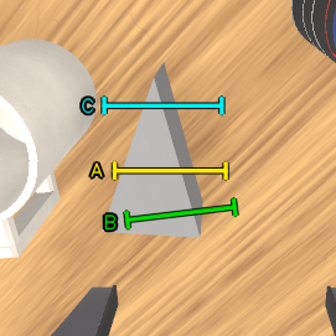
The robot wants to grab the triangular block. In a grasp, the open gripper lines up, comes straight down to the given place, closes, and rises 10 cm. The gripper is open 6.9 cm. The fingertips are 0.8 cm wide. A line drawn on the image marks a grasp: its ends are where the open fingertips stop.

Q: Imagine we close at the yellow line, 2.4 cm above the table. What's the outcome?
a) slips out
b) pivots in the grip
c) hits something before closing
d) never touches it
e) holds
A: e
